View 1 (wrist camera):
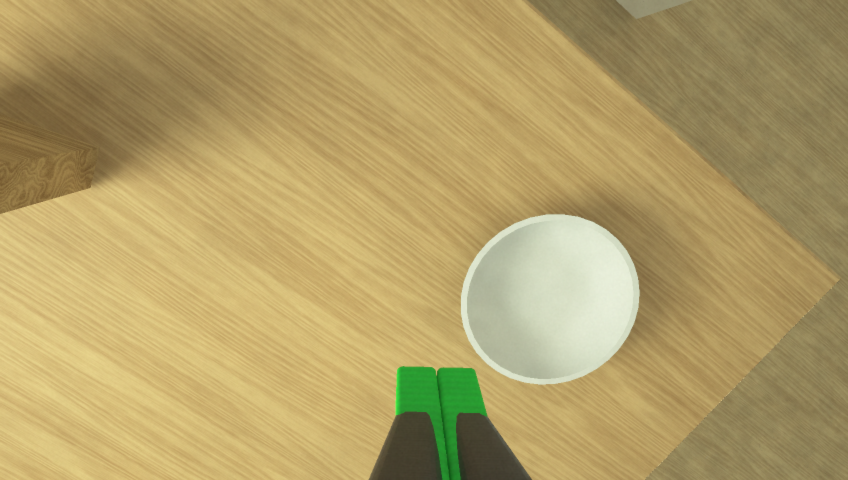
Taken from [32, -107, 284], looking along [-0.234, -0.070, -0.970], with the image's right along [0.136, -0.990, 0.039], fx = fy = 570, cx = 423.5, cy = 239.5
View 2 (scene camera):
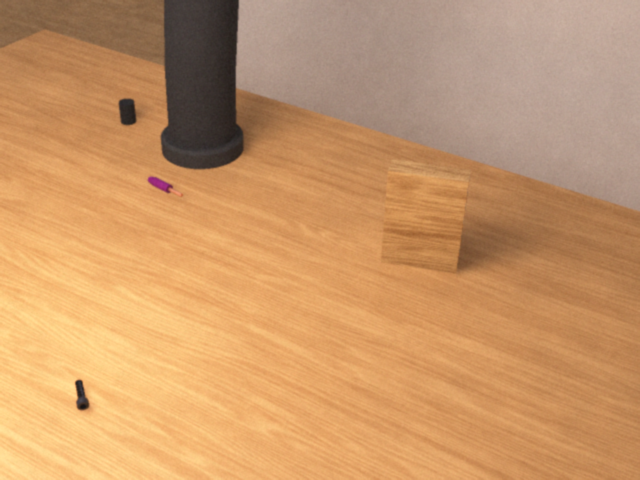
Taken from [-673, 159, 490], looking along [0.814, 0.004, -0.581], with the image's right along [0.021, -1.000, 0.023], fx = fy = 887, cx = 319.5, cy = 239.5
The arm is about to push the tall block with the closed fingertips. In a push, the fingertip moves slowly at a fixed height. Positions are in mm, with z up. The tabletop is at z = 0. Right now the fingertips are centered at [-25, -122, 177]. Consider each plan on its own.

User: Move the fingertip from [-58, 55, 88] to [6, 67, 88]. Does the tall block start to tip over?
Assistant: Yes.

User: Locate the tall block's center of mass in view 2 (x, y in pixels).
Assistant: [424, 217]

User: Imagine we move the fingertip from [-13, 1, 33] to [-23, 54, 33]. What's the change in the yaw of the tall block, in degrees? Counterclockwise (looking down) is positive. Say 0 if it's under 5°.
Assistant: -8
